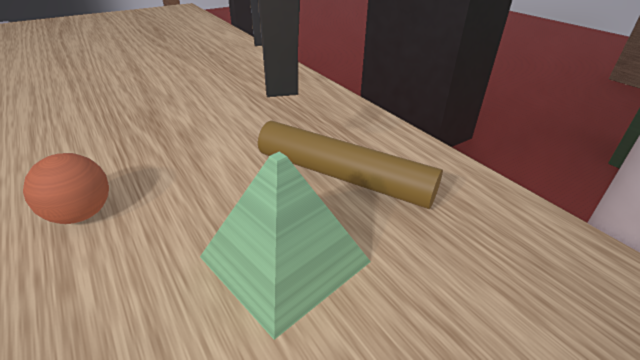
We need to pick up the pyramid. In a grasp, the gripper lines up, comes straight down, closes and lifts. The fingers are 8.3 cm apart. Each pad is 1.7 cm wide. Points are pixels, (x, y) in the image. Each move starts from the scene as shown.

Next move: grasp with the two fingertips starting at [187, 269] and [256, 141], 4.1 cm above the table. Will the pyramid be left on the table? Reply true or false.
true

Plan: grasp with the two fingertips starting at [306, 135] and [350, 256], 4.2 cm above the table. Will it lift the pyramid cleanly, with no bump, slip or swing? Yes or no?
No
